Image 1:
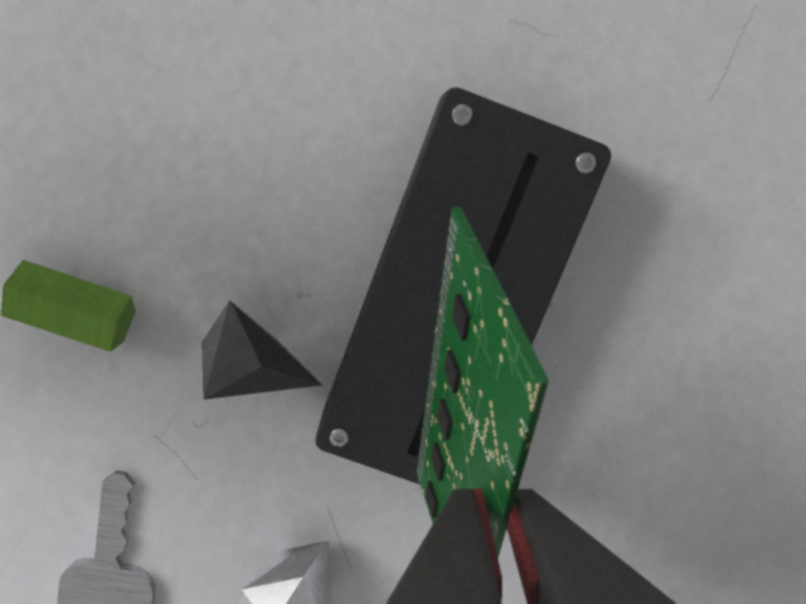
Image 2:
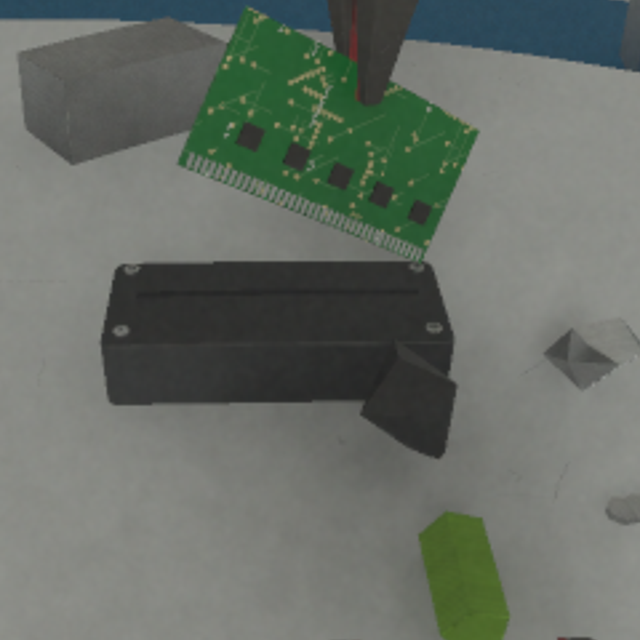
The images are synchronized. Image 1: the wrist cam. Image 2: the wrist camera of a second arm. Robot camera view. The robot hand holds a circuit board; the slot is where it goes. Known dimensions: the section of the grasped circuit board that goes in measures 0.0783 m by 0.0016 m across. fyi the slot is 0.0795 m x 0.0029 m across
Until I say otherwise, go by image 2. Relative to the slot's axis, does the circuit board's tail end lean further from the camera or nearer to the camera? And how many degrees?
Further, 27°
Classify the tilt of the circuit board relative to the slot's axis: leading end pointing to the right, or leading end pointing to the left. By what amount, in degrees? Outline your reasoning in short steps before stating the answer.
Leading end at (308, 217)
30 mm back along its center line: (354, 111)
If it were straight, that would be at (313, 109)
The difference has a component of 43.5 px to the right
At about 4.02 px/mm, that's 43.5 / 4.02 = 10.8 mm
Its tail end leans asin(10.8 / 30) = 21° that way, so its leading end points to the left
Answer: Left, 21°
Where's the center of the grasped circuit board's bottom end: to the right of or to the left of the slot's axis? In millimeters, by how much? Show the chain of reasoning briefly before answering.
Leading end at (308, 217), slot at (277, 292)
Gap along the axis ≈ 28.4 mm
Pushed straight in, it lands at (305, 307)
Its miss has a component of 27.6 px to the right
Scale that way ≈ 3.6 px/mm
Offset = 27.6 / 3.6 = 7.7 mm
Answer: Right, 7.7 mm
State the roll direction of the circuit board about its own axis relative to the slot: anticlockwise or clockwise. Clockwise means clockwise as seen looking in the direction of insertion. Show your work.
Across its leading end, its midline runs from (183, 167) to (414, 261)
Matched to the slot, that would run from (173, 162) to (435, 271)
So it's rolled about 21° anticlockwise
Answer: Anticlockwise
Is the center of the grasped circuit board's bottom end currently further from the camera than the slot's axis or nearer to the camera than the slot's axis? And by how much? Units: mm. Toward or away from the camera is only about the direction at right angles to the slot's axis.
Nearer, 7.3 mm
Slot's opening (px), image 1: (470, 311)
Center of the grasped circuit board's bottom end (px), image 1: (434, 360)
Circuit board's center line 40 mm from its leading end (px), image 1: (498, 527)
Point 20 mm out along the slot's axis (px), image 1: (478, 331)
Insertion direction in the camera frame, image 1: [0.00, -0.21, 0.98]
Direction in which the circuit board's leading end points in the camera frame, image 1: [-0.25, -0.67, 0.70]
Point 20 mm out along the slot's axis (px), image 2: (279, 230)
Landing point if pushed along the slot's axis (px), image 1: (429, 327)
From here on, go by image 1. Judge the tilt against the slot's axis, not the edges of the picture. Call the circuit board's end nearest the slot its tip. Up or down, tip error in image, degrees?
Up 30°
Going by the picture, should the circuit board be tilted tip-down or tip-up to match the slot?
tip-down
